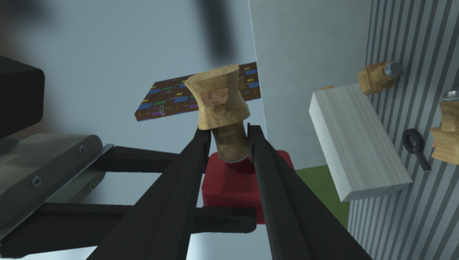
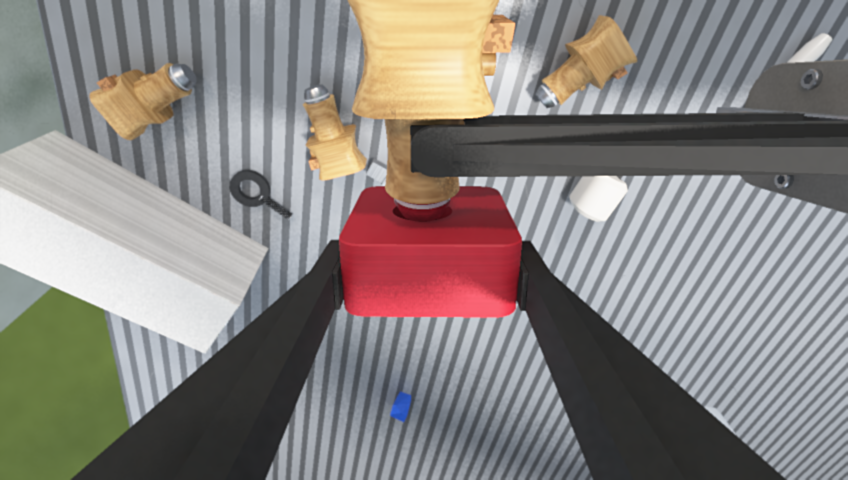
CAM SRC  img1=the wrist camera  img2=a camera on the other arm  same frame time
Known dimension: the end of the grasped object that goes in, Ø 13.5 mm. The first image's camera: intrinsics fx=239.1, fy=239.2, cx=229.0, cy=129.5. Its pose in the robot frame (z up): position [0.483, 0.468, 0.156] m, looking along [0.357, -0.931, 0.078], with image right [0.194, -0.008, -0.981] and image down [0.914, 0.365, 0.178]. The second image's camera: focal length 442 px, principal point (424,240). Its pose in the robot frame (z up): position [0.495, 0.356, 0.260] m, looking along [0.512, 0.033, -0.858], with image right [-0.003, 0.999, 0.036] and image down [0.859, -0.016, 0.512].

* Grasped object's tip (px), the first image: (237,163)
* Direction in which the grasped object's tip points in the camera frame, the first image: [0.25, 0.90, 0.35]
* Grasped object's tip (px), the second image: (422,210)
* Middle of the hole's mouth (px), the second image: (422,210)
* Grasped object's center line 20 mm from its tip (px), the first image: (228,128)
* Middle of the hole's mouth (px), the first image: (248,166)
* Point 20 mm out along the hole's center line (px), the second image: (422,131)
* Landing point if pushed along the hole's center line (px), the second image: (422,217)
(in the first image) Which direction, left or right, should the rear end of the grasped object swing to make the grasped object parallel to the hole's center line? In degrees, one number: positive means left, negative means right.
-11
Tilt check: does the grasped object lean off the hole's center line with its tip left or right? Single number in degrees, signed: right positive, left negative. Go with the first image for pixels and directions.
11
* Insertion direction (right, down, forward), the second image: [0.00, 0.92, 0.39]
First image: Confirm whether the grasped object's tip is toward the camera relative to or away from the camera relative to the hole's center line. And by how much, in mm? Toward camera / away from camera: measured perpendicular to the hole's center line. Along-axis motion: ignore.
Away, 0.1 mm
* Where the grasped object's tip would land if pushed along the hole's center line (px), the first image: (237,166)
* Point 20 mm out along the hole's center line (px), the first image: (247,130)
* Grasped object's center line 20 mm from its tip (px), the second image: (422,131)
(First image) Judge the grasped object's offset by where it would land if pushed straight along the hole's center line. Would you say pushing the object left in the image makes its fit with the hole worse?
Yes
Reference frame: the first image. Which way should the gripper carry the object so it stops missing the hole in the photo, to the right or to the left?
It should carry it to the right.
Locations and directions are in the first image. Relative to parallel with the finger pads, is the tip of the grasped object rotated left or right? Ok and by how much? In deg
Right, 14°
